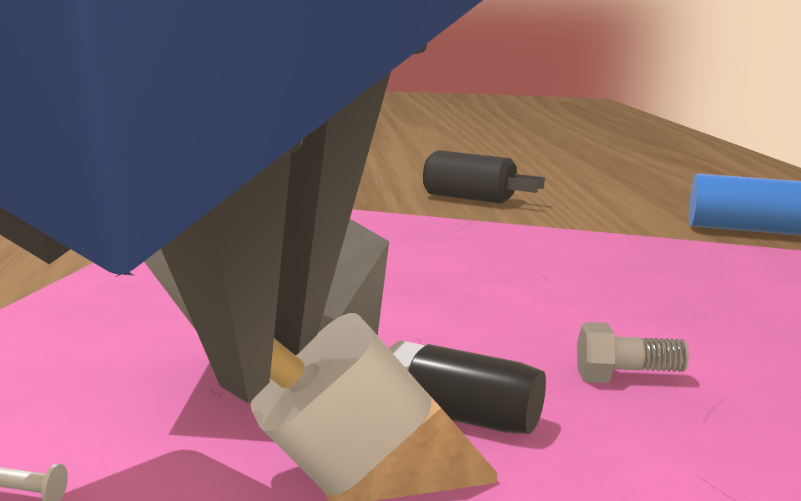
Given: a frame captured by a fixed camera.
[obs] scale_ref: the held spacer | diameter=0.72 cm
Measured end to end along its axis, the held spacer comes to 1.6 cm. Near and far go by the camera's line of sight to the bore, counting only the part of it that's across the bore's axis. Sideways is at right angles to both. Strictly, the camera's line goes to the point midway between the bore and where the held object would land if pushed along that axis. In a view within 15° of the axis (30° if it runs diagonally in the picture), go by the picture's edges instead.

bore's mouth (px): (304, 377)
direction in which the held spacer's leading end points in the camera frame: [0.61, 0.59, 0.53]
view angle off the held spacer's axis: 58°
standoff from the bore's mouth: 3.0 mm
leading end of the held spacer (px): (291, 373)
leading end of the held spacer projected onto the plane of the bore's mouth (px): (300, 382)
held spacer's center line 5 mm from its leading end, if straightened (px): (277, 358)
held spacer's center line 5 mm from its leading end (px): (276, 361)
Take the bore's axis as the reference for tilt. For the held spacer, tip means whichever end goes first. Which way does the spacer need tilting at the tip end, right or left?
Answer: Left
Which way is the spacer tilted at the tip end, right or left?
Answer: Right
